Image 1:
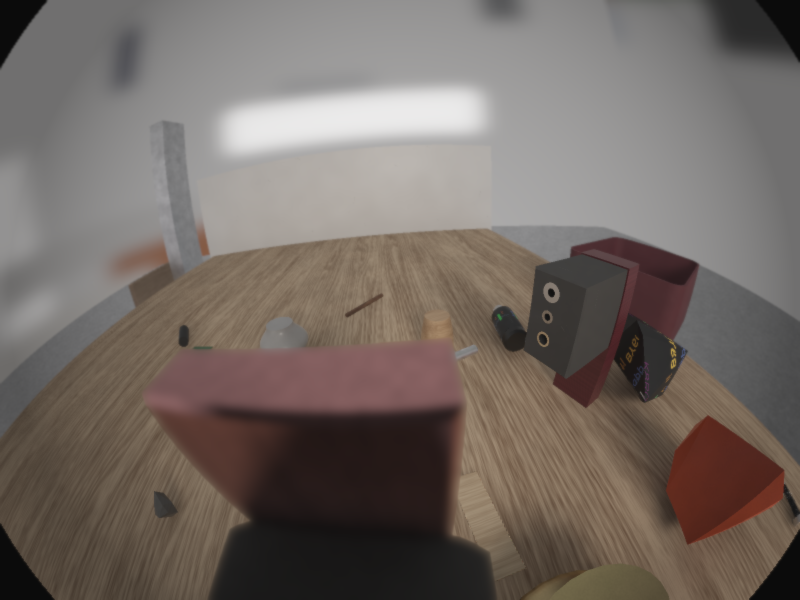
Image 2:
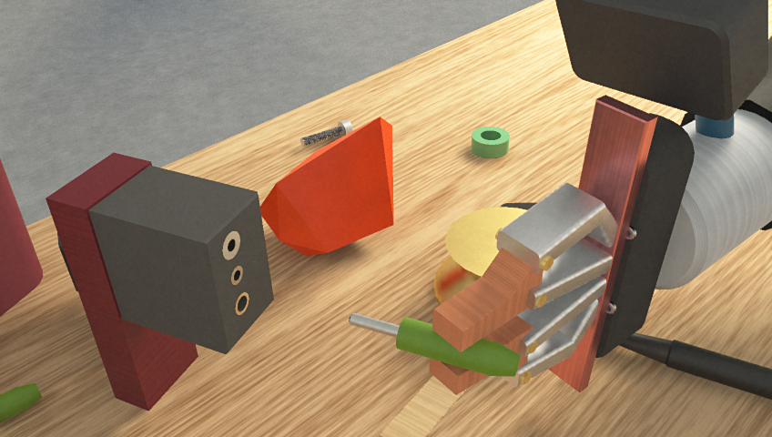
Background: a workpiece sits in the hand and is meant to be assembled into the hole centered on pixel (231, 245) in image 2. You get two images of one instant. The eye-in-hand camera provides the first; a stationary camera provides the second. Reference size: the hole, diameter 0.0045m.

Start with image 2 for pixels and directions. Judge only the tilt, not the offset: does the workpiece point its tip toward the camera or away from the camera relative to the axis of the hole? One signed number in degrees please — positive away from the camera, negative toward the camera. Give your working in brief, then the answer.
If it were straight, the workpiece would be seen about 69° from end-on
It's seen about 70° from end-on
Its tail end leans 70 - 69 = 1° away from the camera, so its tip points toward the camera
So: -1
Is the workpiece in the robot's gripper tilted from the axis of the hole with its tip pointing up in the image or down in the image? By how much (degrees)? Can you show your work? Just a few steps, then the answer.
Tip at (350, 318)
50 mm back along its center line: (500, 360)
If it were straight, that would be at (499, 363)
The difference has a component of 2.3 px up in the image
At about 3.36 px/mm, that's 2.3 / 3.36 = 0.7 mm
Its tail end leans asin(0.7 / 50) = 1° that way, so its tip points down in the image
So: 1° down
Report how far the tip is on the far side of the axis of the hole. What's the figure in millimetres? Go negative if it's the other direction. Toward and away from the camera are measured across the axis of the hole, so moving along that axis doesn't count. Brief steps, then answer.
Image 2: tip at (350, 318), hole at (231, 245)
Image 1: tip at (475, 348), hole at (551, 292)
Let g be the gap along the axis, d the offset away from image 2's camera, and s the offset downward in image 2
s ≈ 12.0 mm
In image 2 it looks 43.0 mm out along the axis: 0.85 g + 0.53 d - 0.01 s = 43.0
In image 1 it looks 11.5 mm across the axis (down is positive): 0.99 d + 0.17 s = 11.5
Solving: g = 44.8 mm, d = 9.6 mm
So: 9.6
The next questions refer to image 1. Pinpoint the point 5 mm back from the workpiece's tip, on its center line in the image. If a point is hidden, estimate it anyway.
(466, 352)
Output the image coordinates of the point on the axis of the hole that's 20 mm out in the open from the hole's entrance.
(524, 302)
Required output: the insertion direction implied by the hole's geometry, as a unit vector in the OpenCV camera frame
[0.90, -0.22, 0.37]
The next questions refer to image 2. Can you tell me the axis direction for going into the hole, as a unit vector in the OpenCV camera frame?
[-0.91, -0.22, 0.35]
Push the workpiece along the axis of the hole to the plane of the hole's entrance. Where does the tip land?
(235, 283)
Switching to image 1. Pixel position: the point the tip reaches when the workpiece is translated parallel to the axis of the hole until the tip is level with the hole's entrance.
(544, 319)
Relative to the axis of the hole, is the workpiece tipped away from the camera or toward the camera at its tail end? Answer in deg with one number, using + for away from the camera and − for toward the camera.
-1
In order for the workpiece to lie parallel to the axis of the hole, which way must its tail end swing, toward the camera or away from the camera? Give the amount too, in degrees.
1° away
